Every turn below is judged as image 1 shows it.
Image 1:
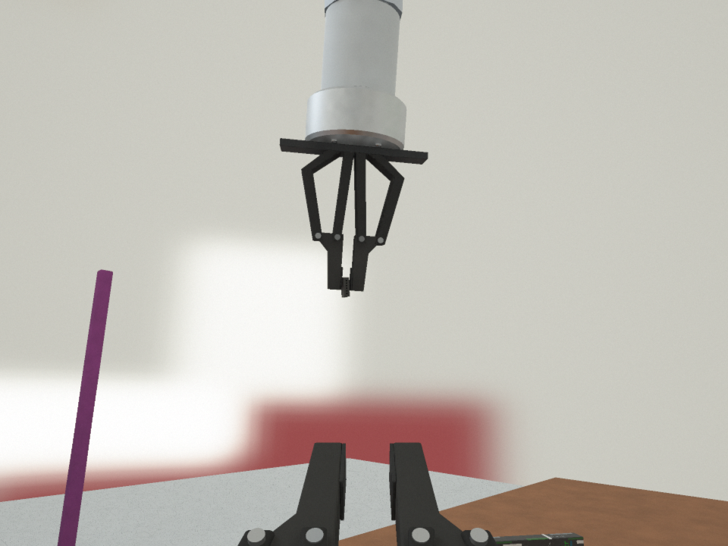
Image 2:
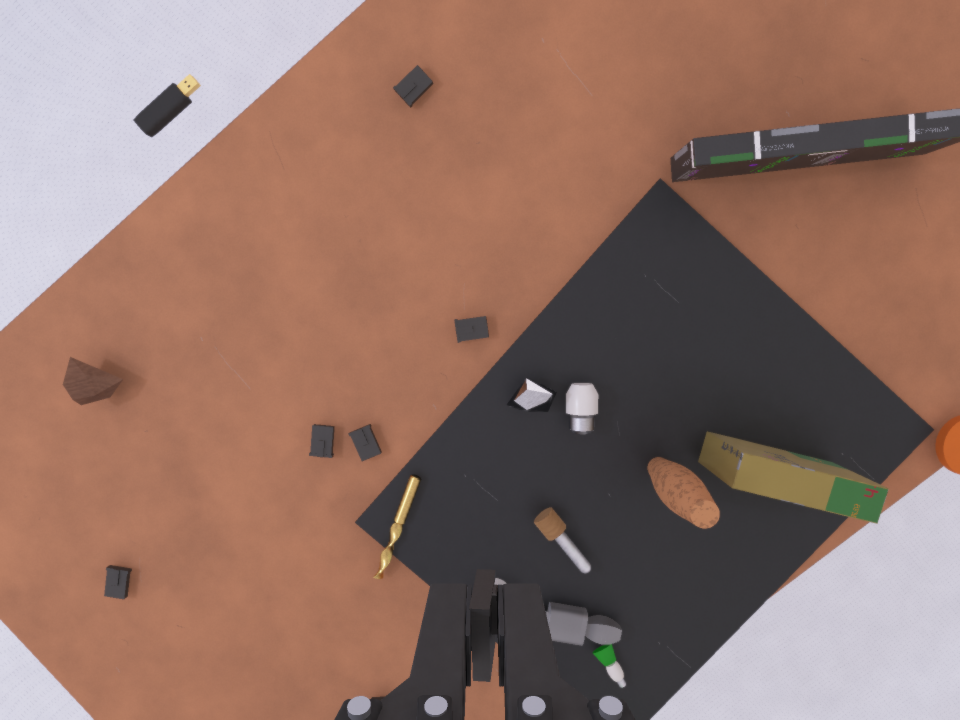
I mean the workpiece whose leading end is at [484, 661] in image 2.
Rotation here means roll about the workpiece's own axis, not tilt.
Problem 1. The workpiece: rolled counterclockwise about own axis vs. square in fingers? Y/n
Yes

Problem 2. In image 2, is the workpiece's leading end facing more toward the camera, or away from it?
Away

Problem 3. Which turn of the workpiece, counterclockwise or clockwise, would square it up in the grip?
Clockwise
